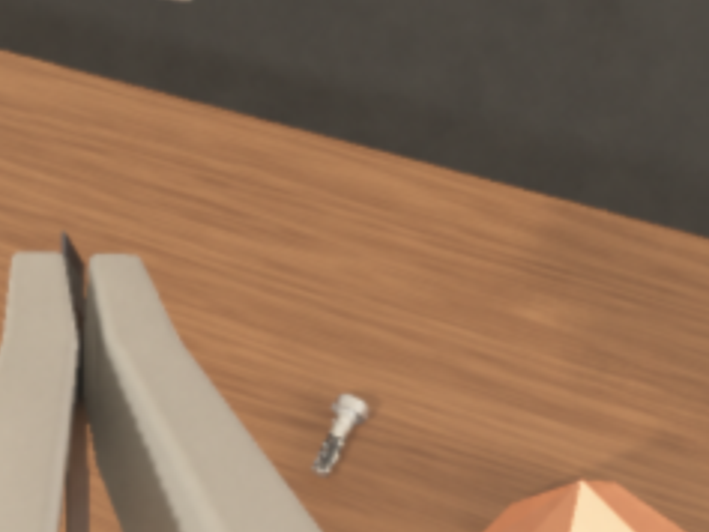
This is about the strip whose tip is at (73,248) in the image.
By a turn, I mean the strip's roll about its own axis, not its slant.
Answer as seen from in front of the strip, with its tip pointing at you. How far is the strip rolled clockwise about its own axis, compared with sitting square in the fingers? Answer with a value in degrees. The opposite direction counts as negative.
20
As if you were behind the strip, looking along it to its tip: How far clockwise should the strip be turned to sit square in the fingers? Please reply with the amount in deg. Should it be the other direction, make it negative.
20
